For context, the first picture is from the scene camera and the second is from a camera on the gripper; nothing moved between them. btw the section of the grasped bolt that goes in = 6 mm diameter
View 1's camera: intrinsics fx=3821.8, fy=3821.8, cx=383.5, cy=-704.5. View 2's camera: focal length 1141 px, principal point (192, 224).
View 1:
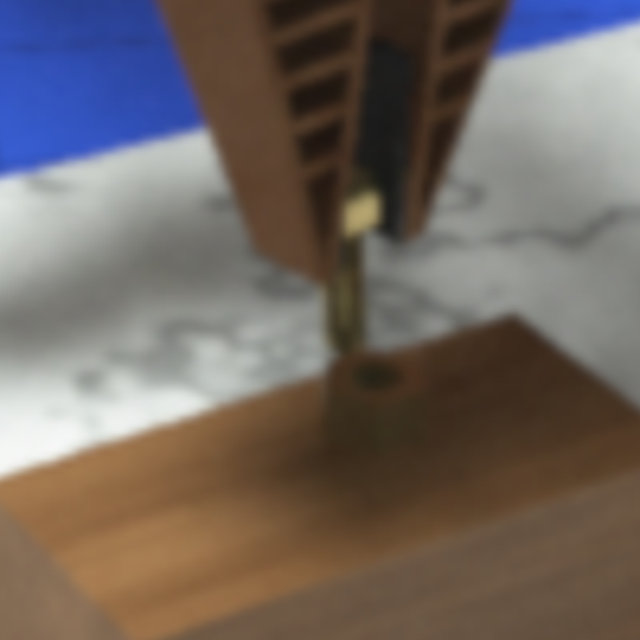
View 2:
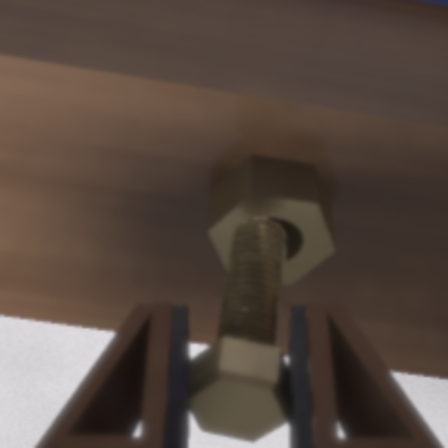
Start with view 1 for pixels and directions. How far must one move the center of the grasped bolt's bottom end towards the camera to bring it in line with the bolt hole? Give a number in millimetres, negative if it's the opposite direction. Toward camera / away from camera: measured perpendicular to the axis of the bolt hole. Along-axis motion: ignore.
1.8
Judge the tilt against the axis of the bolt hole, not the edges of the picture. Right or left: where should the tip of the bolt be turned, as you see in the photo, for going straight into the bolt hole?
left
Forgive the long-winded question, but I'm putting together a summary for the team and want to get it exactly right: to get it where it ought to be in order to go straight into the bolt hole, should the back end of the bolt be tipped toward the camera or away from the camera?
Away
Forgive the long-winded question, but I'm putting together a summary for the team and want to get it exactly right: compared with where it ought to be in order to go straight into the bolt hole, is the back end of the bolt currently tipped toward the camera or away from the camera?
Toward
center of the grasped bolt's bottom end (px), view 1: (345, 342)
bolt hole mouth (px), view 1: (375, 376)
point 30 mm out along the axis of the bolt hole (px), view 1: (383, 167)
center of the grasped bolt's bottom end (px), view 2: (259, 236)
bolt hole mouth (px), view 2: (272, 241)
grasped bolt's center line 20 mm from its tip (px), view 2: (241, 378)
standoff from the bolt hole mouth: 3.7 mm
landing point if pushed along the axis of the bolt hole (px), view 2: (259, 213)
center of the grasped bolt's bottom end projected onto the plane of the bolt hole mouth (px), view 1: (344, 368)
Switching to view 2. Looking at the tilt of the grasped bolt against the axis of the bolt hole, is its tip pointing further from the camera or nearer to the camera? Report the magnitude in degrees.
0 deg
